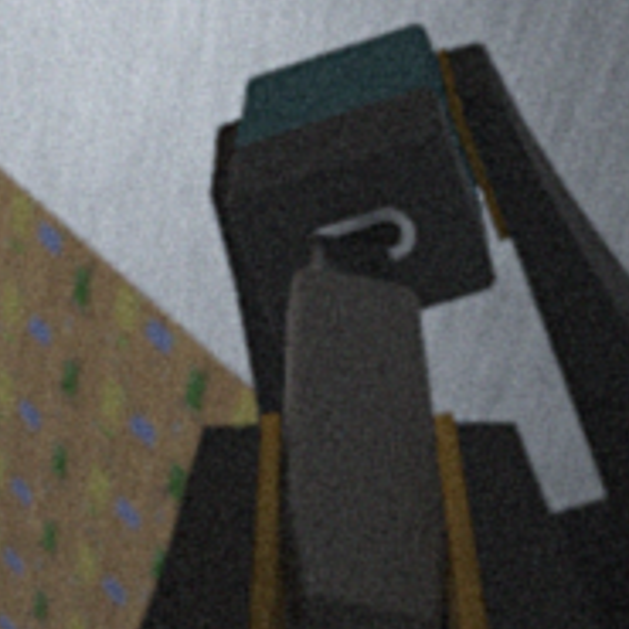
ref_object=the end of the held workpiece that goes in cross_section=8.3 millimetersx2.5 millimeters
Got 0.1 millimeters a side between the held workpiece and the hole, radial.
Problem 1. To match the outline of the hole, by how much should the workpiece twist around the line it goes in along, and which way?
Anticlockwise, 30°.
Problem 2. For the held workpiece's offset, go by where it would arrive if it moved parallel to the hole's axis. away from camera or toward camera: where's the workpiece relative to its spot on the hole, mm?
toward camera, 1.2 mm
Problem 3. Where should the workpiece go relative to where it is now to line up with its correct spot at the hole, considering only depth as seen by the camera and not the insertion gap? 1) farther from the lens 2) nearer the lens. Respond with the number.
1
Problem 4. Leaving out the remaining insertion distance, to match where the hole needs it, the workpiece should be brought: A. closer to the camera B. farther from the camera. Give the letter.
B
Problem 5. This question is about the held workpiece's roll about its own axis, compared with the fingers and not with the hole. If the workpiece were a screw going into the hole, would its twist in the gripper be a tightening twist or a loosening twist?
It would be a tightening twist of 13 degrees.
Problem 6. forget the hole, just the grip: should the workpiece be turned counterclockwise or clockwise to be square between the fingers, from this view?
counterclockwise
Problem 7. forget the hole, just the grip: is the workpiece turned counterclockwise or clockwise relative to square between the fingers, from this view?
clockwise
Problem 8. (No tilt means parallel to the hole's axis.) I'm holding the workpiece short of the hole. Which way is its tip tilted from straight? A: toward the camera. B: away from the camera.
B
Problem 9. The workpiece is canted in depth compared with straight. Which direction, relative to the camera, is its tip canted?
Away from the camera
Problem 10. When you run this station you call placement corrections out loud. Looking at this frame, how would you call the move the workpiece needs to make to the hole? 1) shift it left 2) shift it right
2
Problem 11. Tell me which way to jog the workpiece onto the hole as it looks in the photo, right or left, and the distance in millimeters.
Right, 1.0 millimeters
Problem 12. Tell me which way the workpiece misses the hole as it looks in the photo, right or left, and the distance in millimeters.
Left, 1.0 millimeters
